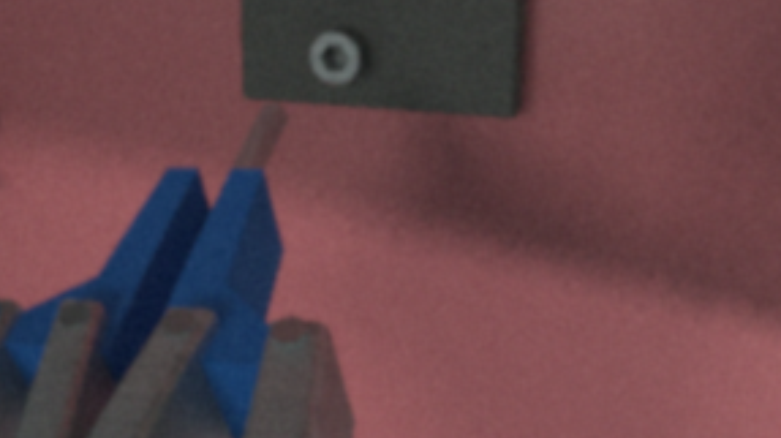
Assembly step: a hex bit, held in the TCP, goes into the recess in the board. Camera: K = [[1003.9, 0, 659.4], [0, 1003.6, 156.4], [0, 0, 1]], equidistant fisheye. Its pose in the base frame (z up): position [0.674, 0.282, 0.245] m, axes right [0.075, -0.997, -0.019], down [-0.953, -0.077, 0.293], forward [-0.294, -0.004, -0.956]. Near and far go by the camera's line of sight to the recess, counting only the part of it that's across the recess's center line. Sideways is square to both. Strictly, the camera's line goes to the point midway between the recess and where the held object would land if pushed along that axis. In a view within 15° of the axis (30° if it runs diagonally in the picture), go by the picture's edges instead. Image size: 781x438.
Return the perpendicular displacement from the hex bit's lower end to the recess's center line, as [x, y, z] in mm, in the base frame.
[0.1, 5.0, 0.0]
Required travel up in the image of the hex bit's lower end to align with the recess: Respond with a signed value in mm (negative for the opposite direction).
2.9
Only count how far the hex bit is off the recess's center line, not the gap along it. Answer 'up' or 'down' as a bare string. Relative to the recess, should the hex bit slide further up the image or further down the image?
up
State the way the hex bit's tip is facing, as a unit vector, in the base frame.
[0.33, 0.06, -0.94]
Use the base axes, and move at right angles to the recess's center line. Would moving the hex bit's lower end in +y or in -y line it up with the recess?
+y
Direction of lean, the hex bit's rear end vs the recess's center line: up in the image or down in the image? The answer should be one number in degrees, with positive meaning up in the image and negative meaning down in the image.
-18
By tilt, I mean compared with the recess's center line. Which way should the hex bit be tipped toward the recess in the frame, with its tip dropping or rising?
dropping
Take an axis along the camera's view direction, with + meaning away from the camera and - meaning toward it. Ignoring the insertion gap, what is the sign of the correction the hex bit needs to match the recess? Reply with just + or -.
+
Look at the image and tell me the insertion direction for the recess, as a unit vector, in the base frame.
[0.00, 0.00, -1.00]
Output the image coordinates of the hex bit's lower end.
x=274, y=115
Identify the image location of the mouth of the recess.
x=334, y=58
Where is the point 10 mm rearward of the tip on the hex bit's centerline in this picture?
x=258, y=148
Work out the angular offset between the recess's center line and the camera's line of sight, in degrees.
23
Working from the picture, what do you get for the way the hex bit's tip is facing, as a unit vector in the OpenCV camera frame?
[-0.02, -0.60, 0.80]
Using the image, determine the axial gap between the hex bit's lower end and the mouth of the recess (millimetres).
47.9
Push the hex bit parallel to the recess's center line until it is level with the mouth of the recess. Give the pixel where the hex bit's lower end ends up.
x=355, y=60
